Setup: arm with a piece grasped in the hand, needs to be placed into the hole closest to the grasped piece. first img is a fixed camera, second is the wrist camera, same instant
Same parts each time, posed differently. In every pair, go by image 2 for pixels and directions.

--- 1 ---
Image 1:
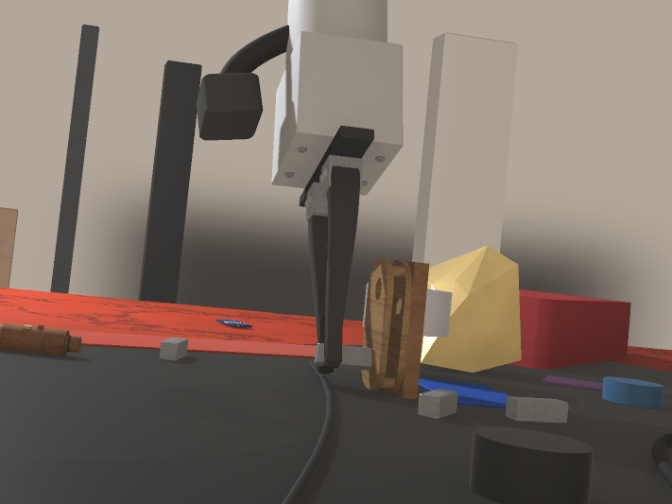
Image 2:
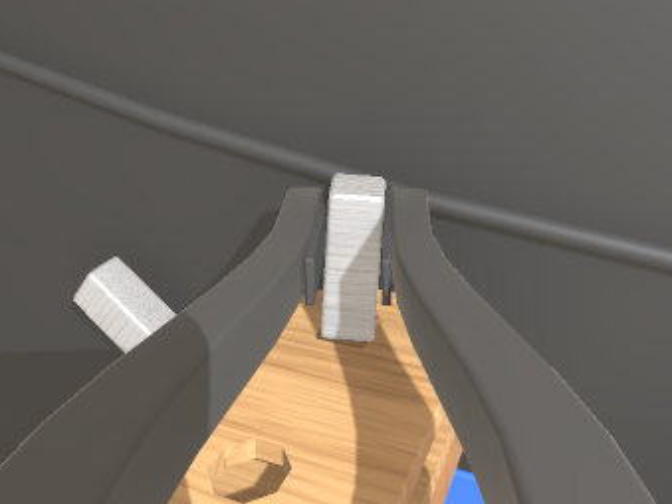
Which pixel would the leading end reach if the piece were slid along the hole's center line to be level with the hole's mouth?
(348, 328)

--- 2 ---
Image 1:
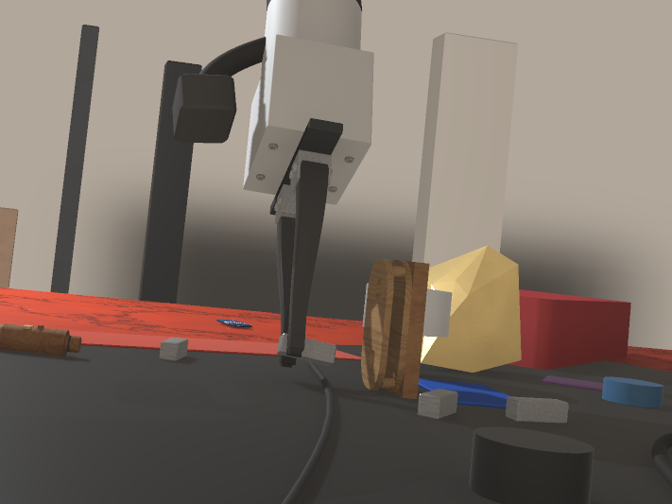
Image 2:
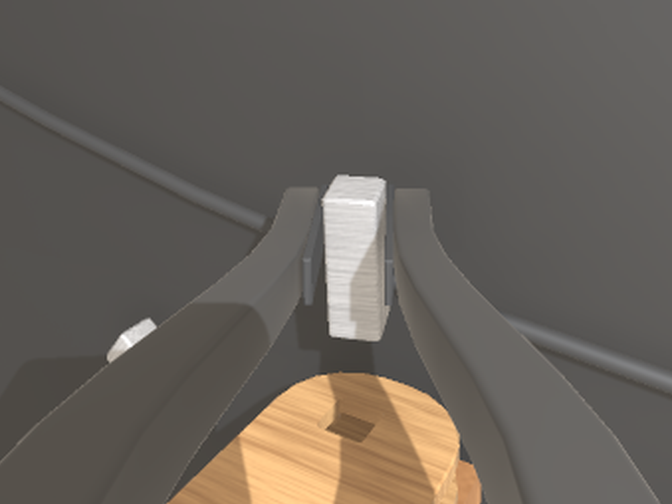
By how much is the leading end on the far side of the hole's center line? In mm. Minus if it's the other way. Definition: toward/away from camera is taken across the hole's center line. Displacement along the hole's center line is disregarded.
-0.8
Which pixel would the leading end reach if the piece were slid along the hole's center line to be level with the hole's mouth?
(358, 422)

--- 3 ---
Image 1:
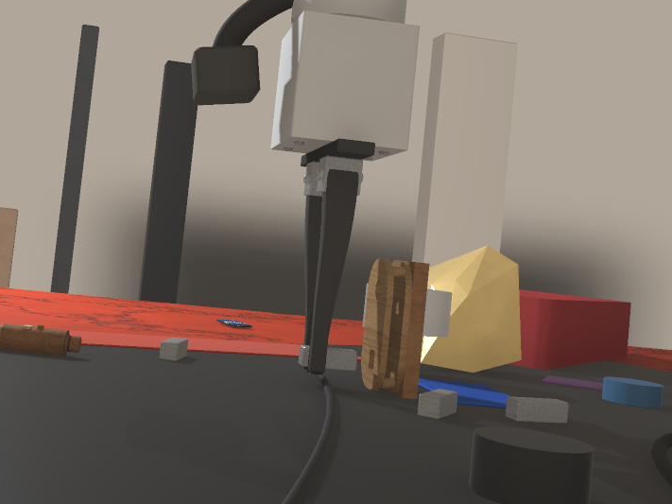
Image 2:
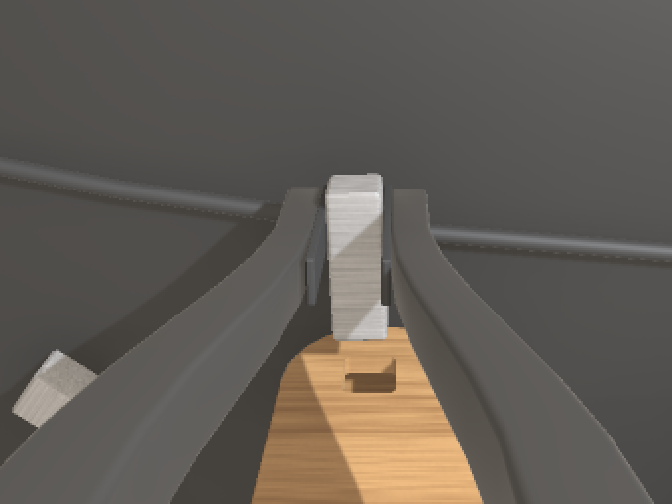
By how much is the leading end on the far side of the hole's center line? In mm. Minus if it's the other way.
1.0
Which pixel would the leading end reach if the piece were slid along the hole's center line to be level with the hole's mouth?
(362, 371)

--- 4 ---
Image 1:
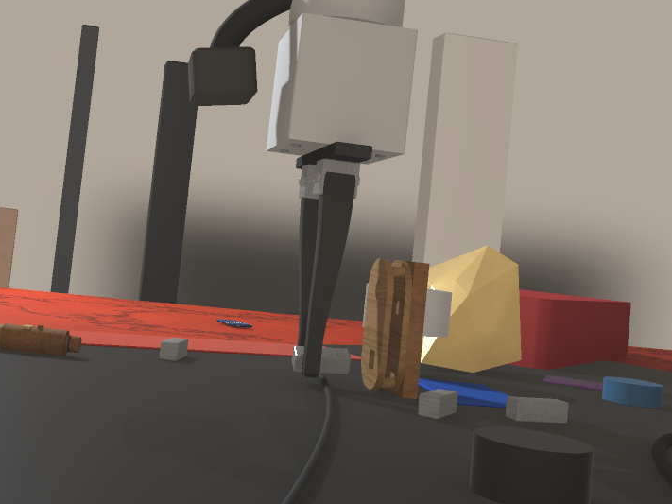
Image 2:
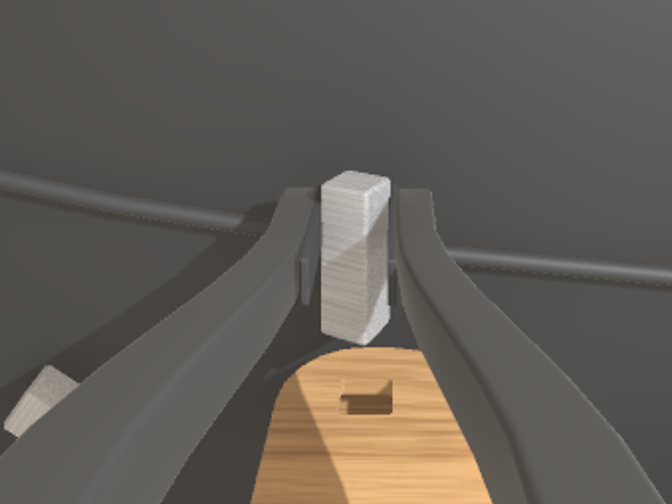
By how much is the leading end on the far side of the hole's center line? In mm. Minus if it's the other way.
1.7
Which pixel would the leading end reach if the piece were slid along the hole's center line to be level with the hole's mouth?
(355, 389)

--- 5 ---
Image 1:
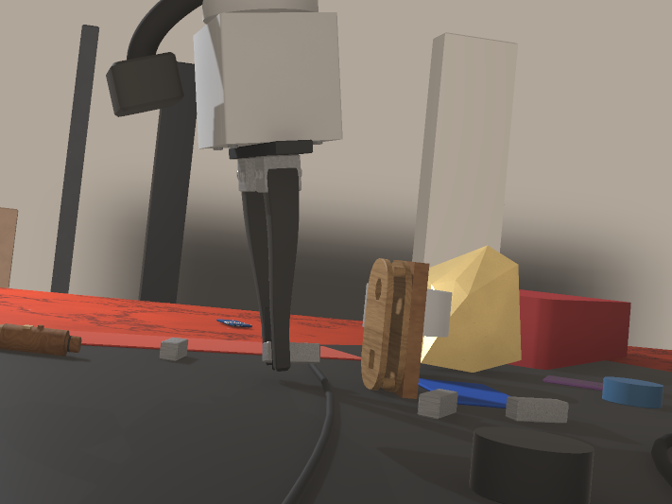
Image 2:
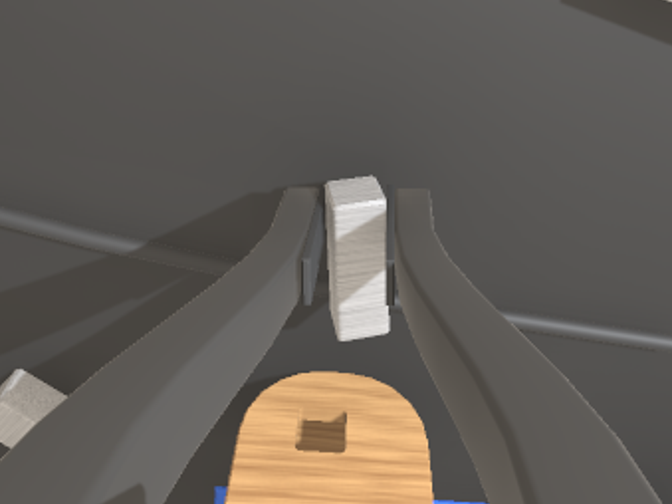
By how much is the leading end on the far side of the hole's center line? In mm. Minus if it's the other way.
0.3
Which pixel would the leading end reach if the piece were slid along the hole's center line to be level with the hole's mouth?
(346, 431)
